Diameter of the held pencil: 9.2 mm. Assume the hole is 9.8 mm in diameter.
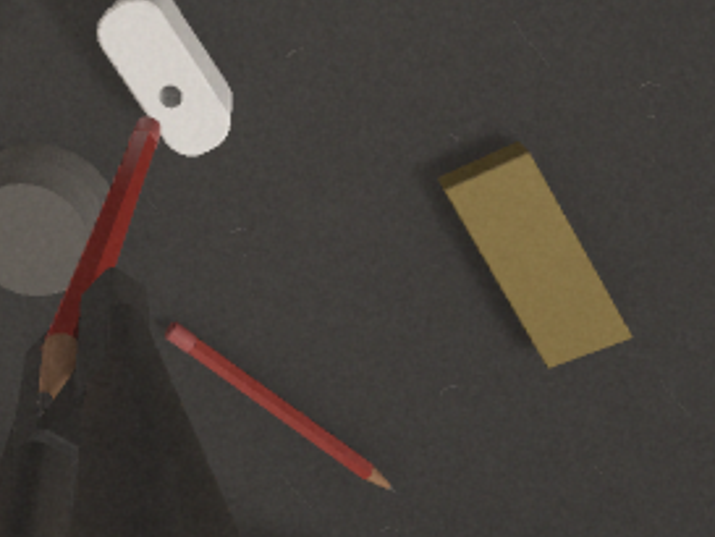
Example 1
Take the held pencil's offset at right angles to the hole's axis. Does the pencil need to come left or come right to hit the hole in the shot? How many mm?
Right, 3.7 mm

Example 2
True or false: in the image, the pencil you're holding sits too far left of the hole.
True

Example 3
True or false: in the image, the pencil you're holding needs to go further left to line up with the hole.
False

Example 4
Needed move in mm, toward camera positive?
-1.8 mm

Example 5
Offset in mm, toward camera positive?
1.8 mm
